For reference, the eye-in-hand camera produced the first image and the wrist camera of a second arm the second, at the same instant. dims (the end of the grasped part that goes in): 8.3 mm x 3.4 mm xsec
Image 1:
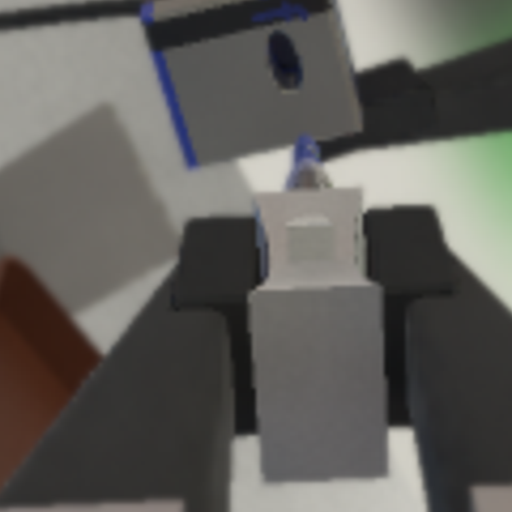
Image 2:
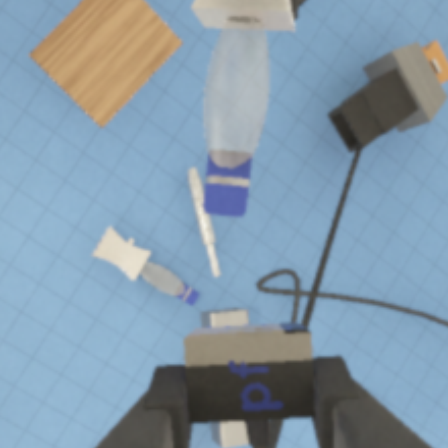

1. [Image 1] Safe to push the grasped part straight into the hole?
No. Swing the grasped part's tail end 10 deg farther from the camera, pivoting on its tip. Turn it 11 deg counterclockwise, as seen from its tail end. Shift the grasped part 3 mm left and 4 mm closer to the camera. Then push it straight in.

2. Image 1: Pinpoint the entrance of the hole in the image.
(283, 62)

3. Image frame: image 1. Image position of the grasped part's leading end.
(306, 164)

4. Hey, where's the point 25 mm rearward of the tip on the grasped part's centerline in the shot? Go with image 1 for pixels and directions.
(311, 239)

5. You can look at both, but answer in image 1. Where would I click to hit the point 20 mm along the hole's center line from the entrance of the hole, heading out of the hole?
(283, 131)

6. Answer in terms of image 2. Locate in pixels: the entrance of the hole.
(252, 329)

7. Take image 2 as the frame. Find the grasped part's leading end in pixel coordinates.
(223, 215)

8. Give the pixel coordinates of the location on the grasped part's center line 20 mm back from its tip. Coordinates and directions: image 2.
(235, 103)

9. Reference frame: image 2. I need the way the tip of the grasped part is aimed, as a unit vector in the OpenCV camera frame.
[-0.11, 0.99, 0.13]

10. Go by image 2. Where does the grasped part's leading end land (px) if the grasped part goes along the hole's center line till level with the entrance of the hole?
(230, 330)

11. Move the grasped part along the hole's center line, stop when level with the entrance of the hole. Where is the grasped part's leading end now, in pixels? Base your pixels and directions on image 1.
(304, 88)
